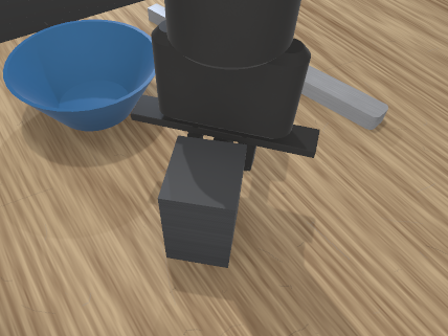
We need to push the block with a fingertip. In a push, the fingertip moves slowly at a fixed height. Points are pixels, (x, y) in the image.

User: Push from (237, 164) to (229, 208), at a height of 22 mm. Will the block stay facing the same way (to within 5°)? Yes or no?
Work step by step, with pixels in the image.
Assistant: In the image, it goes mostly down.
The center of mass is at (204, 204). Projected to the push's height, it's at (203, 216).
The push's line passes right of the center of mass.
Pushing down, right of the center of mass, turns it clockwise.
Answer: No
